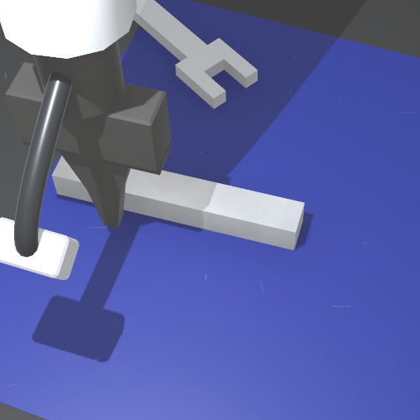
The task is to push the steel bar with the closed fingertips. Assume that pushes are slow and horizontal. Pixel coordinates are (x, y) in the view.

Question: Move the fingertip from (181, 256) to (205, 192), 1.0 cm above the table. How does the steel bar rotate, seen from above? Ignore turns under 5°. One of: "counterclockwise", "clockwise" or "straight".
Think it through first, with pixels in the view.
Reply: In the view, it goes mostly up.
The center of mass is at (177, 198).
The push's line passes right of the center of mass.
Pushing up, right of the center of mass, turns it counterclockwise.
Answer: counterclockwise
